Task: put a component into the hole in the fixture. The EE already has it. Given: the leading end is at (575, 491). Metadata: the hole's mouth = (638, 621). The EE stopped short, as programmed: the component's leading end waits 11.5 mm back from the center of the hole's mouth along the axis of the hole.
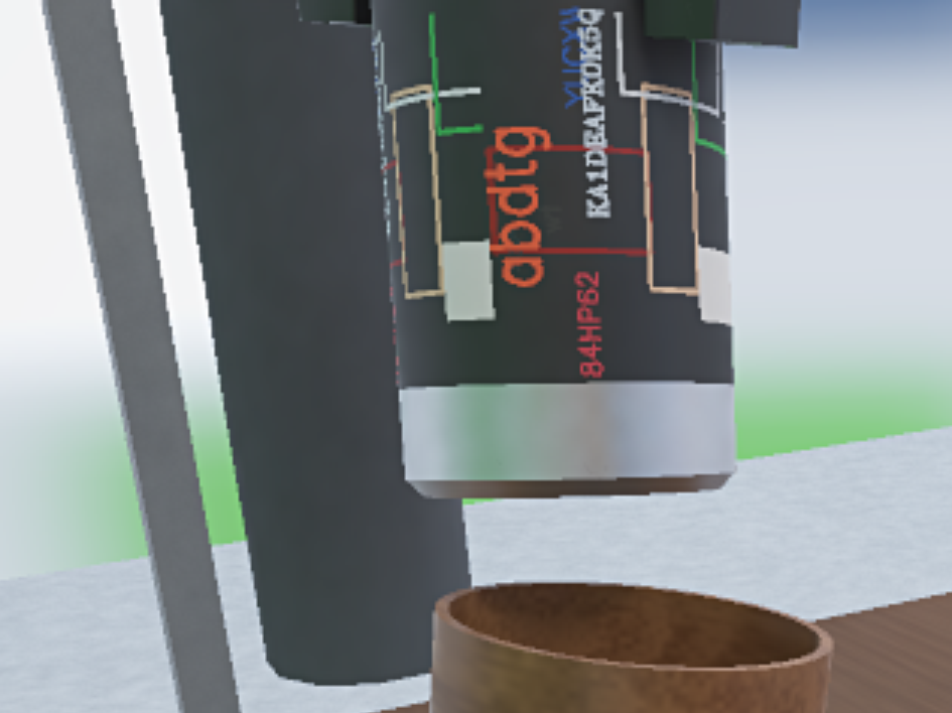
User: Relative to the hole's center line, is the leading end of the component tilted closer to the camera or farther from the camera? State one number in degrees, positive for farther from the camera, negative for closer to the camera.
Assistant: -5
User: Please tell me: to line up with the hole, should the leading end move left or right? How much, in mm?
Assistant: 8 mm right
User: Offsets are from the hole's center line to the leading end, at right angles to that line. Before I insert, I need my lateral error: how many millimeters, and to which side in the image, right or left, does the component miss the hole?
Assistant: 8 mm, left
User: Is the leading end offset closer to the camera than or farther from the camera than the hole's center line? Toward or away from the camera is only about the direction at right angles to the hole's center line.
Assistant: farther
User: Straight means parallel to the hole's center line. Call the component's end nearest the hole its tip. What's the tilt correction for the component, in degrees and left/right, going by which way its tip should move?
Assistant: 7° left
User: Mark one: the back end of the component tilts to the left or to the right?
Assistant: left
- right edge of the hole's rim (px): (820, 637)
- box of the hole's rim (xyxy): [448, 583, 821, 667]
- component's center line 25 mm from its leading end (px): (563, 274)
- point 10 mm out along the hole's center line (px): (646, 533)
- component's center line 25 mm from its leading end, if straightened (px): (591, 275)
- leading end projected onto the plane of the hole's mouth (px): (567, 586)
